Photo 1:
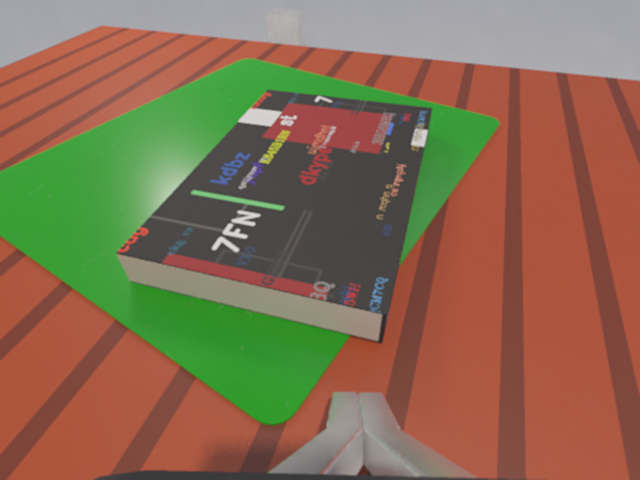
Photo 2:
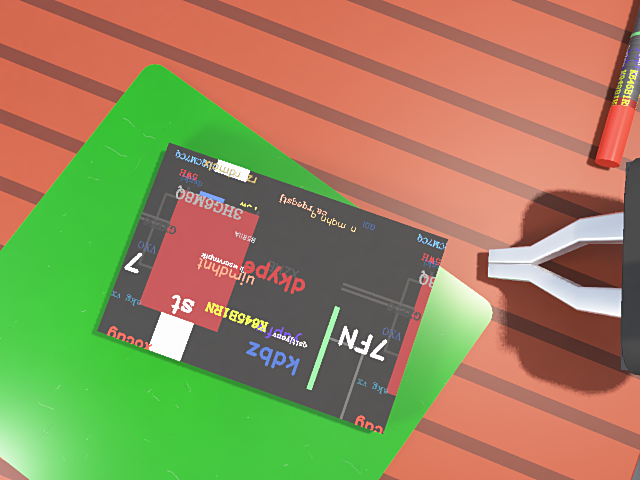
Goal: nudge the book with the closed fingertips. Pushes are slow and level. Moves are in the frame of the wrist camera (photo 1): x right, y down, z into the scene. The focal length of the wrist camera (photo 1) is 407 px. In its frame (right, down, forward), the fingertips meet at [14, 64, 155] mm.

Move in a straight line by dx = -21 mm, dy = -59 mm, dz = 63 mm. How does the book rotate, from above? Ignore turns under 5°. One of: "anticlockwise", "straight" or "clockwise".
straight

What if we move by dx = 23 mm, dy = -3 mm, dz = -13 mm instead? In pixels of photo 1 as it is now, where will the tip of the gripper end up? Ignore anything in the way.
[425, 417]

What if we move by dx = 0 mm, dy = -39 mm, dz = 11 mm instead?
[355, 302]
